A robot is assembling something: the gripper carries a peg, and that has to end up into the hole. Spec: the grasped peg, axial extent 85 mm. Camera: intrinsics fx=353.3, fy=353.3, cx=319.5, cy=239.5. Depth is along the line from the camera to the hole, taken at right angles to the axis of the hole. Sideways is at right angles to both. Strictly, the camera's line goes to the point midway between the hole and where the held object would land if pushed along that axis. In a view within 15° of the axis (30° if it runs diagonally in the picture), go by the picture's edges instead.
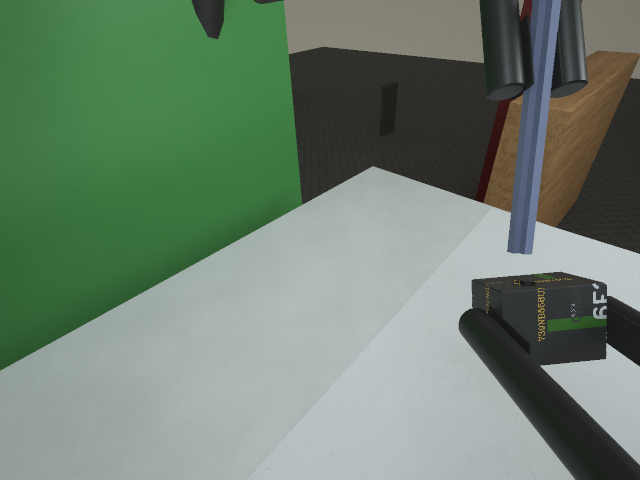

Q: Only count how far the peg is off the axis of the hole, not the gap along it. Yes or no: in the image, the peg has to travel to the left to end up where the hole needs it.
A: No
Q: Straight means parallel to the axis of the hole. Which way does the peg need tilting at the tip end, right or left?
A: Right
